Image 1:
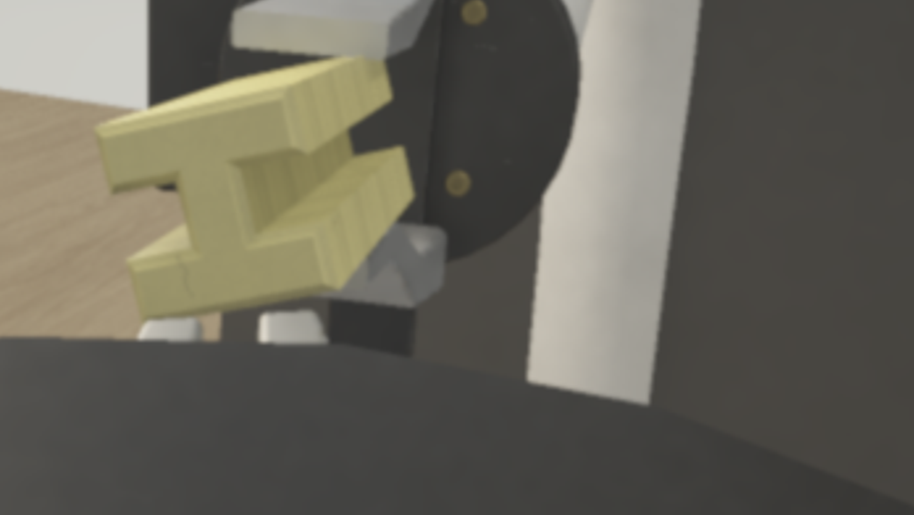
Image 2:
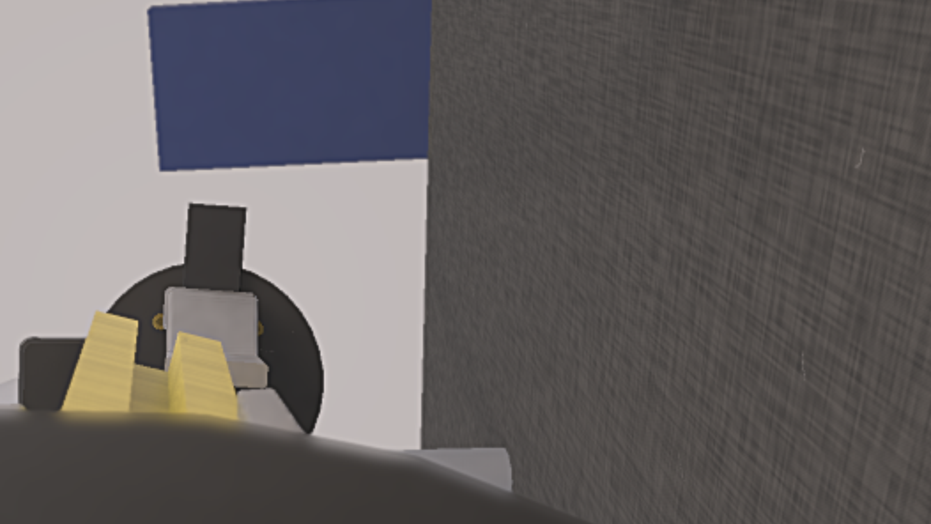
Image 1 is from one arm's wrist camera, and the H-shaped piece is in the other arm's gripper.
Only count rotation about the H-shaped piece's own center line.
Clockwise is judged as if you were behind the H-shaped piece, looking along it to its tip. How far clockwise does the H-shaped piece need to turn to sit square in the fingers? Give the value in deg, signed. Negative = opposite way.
-18
